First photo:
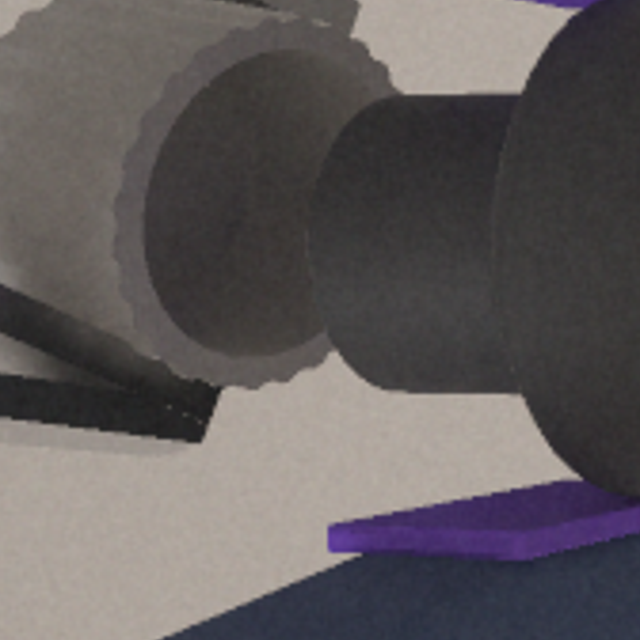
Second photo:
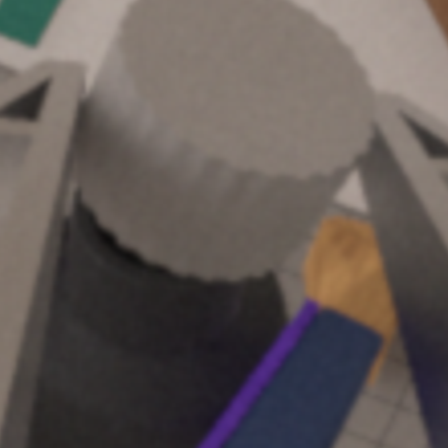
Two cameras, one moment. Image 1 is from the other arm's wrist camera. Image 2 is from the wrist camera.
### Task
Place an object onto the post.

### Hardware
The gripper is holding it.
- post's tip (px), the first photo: (403, 243)
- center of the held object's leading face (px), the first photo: (278, 204)
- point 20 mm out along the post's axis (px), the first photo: (190, 243)
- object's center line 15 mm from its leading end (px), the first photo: (141, 172)
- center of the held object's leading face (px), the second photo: (193, 175)
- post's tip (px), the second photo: (166, 211)
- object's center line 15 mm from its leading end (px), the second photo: (240, 91)
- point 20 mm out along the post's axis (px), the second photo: (186, 102)
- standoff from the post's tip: 1.05 cm
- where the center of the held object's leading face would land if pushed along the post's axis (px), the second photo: (182, 229)
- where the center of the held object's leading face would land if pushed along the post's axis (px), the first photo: (392, 204)
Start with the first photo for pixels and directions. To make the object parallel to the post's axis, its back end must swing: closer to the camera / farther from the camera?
closer
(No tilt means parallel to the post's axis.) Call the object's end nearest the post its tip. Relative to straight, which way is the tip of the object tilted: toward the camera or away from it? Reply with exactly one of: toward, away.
toward
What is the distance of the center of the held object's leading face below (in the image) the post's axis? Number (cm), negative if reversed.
-0.32
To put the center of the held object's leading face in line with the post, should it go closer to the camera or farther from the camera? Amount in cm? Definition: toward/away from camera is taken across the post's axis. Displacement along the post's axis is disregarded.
farther, 0.13 cm
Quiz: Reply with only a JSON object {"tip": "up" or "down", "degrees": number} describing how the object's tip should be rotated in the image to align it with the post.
{"tip": "up", "degrees": 11}
